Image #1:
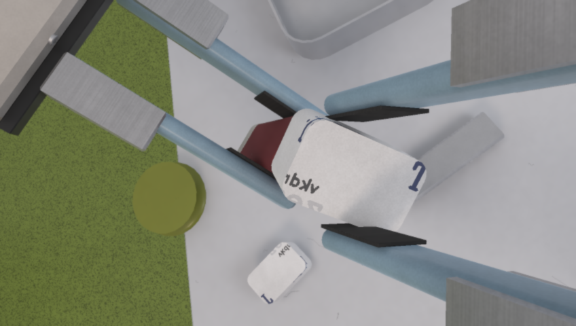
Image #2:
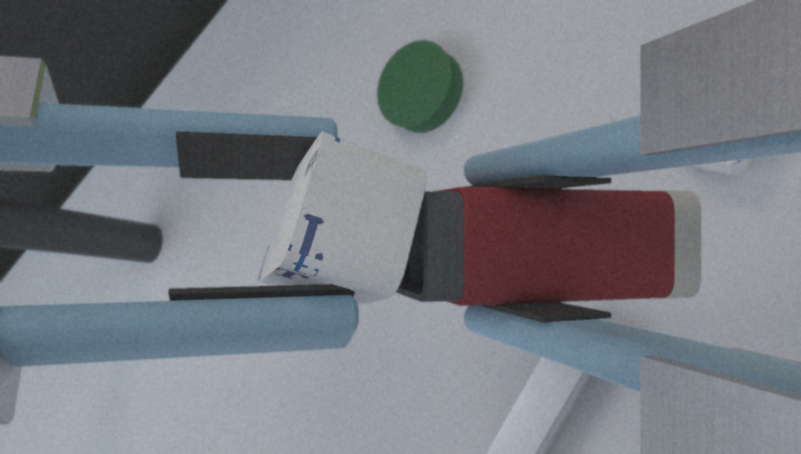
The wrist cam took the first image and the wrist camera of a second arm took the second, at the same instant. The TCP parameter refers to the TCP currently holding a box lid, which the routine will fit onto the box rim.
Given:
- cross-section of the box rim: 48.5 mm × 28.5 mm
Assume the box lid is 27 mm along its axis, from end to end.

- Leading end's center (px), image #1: (336, 161)
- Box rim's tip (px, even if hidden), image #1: (335, 165)
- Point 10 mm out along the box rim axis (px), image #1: (345, 166)
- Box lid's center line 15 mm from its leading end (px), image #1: (346, 171)
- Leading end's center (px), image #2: (381, 245)
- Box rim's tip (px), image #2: (399, 244)
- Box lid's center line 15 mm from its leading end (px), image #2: (330, 228)
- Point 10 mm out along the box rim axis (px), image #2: (366, 244)
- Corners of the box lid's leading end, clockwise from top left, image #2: (368, 208), (432, 163), (398, 296), (341, 309)
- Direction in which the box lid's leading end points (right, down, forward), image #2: [0.91, 0.31, 0.27]
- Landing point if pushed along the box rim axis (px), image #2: (403, 245)
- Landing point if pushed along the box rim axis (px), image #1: (329, 161)
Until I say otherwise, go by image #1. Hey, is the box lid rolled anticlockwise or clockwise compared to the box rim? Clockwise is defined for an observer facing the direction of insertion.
Anticlockwise
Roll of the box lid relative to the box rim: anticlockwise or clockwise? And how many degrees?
10.9° anticlockwise
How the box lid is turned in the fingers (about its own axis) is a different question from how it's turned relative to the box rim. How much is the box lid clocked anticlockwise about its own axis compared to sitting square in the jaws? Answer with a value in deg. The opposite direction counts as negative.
-20.8
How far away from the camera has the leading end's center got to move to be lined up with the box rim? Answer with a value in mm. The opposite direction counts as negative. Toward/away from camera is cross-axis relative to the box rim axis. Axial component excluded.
3
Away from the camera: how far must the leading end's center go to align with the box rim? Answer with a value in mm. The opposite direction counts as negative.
3
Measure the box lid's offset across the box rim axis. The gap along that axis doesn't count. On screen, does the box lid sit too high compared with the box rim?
Yes
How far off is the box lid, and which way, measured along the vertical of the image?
2 mm toward the top
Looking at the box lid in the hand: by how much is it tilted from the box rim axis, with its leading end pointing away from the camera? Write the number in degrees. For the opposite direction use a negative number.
9.3
